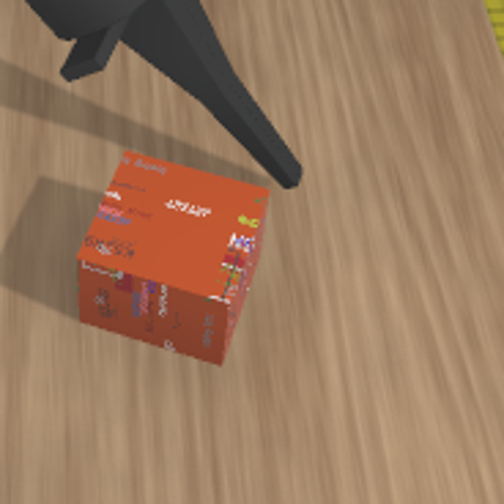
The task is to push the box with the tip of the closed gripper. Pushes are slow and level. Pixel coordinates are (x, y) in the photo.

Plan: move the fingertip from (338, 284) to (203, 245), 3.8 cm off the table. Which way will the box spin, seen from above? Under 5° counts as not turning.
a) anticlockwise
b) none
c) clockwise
b
